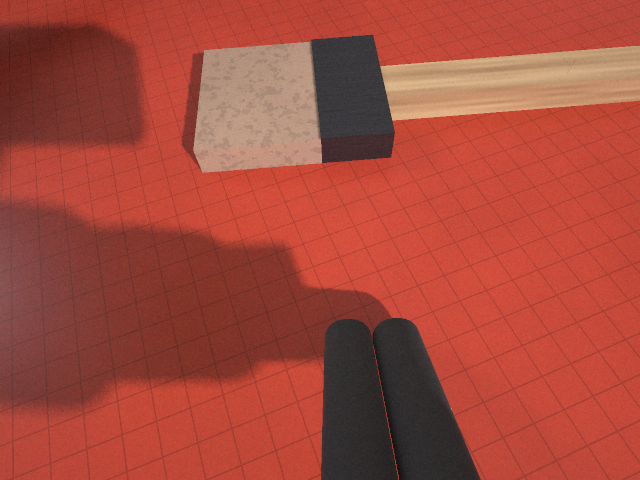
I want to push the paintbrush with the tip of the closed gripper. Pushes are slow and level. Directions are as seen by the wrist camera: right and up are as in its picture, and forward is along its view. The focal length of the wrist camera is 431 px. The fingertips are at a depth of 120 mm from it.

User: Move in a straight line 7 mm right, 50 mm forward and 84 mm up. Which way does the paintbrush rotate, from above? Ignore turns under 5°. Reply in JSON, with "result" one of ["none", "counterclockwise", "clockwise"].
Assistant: {"result": "none"}

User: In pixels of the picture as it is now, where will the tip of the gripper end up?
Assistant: [373, 95]
